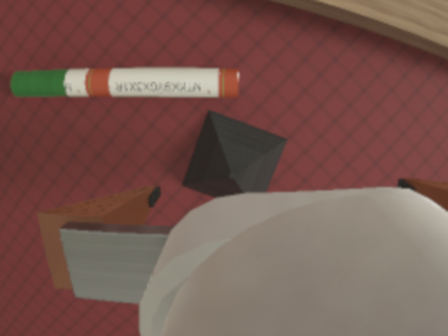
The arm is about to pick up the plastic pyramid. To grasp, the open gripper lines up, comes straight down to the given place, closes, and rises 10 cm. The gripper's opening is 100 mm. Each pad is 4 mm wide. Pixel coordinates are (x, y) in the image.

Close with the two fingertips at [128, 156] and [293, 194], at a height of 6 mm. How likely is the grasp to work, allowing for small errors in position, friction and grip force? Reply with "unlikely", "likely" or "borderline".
unlikely
